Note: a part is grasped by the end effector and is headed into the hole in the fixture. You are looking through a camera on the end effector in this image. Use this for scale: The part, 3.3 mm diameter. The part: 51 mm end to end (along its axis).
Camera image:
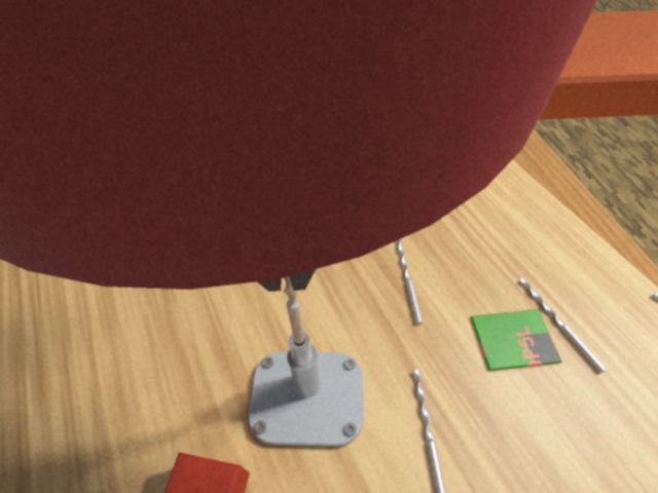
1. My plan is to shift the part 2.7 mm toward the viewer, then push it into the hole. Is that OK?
No. That move goes the wrong way. Shift the part 2.7 mm away from the viewer. Then push it straight in.
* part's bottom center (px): (299, 338)
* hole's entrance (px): (299, 340)
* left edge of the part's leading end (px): (293, 340)
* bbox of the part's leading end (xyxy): [293, 333, 304, 343]
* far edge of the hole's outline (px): (298, 334)
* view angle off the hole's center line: 24°
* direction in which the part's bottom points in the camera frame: [0.02, 0.59, 0.81]
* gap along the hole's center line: 7.2 mm
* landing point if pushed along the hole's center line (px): (301, 348)
